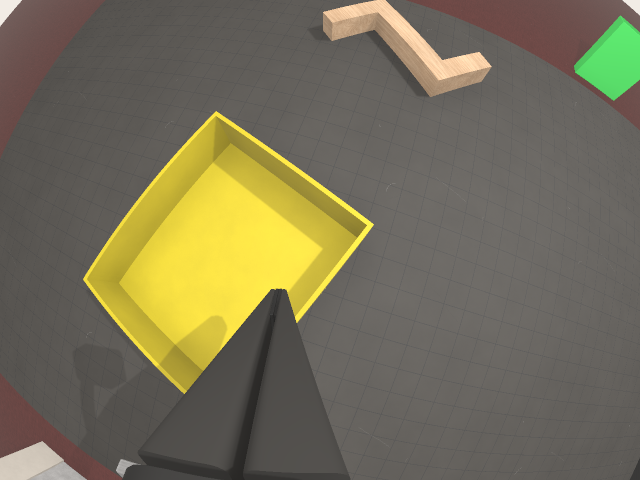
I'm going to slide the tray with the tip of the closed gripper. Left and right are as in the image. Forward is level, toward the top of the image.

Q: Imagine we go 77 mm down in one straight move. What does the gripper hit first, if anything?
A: The tray
